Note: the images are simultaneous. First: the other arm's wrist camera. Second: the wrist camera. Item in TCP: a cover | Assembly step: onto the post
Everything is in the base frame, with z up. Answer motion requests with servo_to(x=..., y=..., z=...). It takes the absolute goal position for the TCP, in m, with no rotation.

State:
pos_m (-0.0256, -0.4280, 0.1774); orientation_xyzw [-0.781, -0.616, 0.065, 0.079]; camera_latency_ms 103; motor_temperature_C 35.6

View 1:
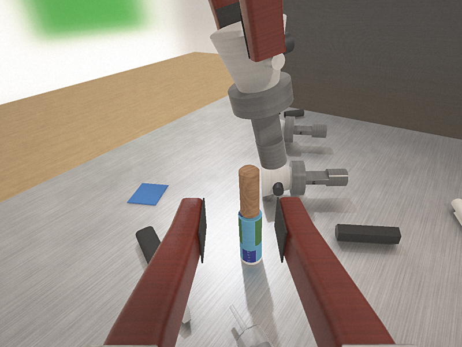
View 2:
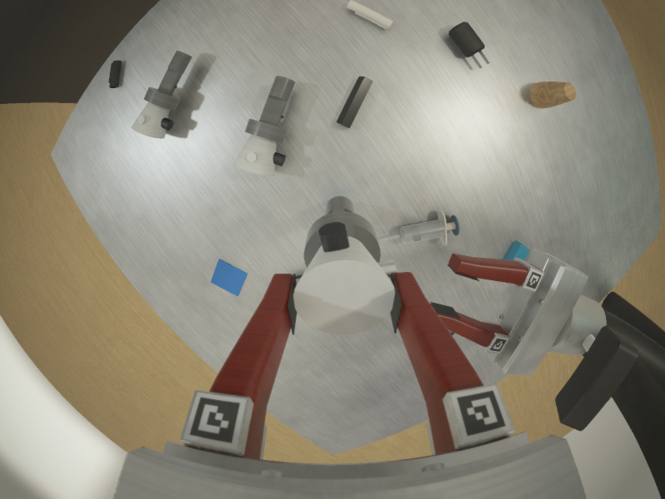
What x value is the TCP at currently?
-0.0256
